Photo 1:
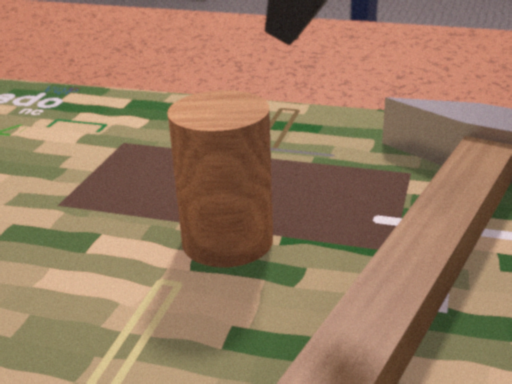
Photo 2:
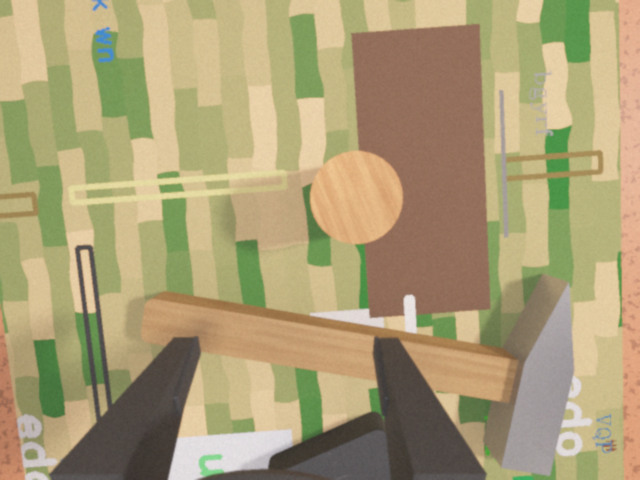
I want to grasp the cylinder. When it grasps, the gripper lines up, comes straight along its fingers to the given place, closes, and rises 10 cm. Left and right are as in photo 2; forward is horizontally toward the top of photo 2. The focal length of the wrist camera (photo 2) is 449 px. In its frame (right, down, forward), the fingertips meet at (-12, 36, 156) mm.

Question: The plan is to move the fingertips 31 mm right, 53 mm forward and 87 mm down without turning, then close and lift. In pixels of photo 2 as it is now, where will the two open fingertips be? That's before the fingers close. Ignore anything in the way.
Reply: (298, 193) and (411, 194)

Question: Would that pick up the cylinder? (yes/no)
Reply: yes

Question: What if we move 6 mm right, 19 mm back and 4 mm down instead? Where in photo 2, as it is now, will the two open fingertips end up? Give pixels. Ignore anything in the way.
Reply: (220, 391) and (387, 391)

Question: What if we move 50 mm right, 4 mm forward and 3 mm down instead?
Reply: (344, 330) and (513, 330)

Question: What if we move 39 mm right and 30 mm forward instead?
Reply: (311, 259) and (487, 260)

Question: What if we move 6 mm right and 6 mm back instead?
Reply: (218, 360) and (390, 360)

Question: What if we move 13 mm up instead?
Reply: (189, 358) and (378, 358)

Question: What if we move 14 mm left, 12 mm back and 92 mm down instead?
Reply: (217, 312) and (325, 312)

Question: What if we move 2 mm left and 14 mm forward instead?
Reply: (192, 303) and (366, 303)

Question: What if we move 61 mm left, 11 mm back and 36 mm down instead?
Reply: (79, 343) and (220, 343)
